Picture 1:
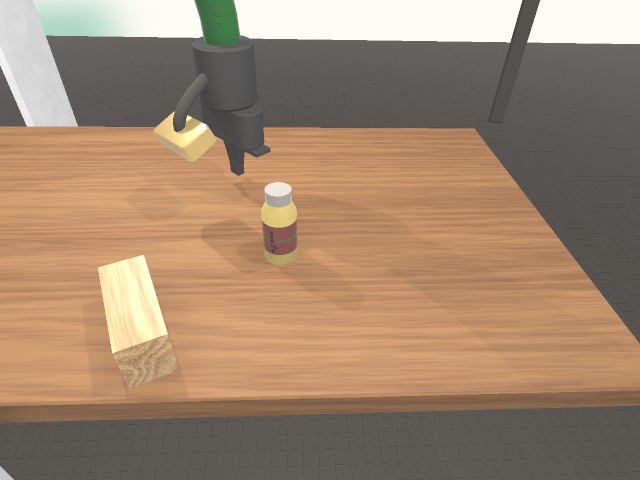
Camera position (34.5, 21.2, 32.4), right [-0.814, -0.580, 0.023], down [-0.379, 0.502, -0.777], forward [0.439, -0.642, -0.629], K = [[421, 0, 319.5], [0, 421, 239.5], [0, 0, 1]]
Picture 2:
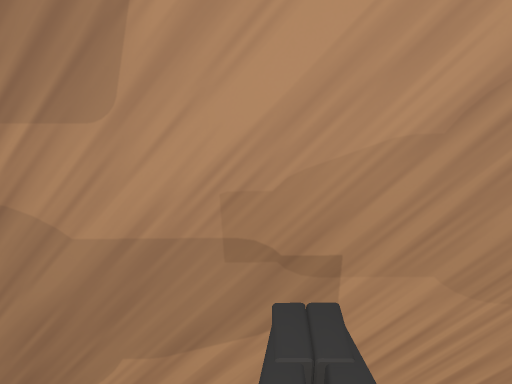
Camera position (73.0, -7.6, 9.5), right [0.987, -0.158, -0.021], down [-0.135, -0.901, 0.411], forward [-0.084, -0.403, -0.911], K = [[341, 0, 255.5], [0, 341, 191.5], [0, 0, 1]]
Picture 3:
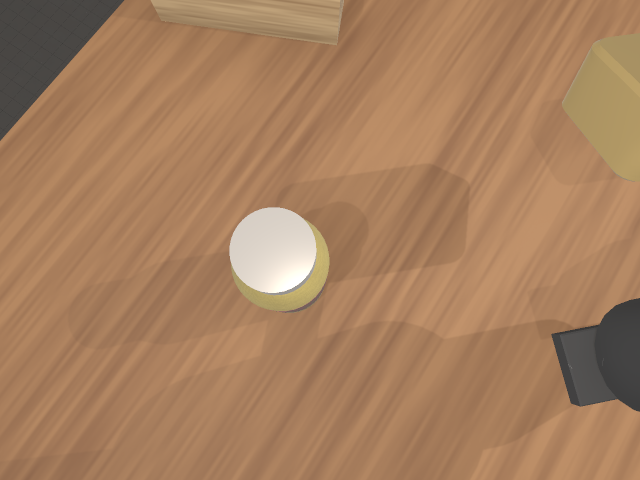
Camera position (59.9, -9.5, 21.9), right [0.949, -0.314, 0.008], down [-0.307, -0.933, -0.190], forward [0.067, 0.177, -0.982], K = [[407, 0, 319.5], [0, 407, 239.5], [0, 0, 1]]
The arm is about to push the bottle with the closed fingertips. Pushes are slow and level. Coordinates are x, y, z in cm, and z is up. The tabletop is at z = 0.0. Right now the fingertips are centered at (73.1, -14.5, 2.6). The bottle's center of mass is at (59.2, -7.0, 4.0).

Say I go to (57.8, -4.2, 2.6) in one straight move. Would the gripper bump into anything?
Yes.
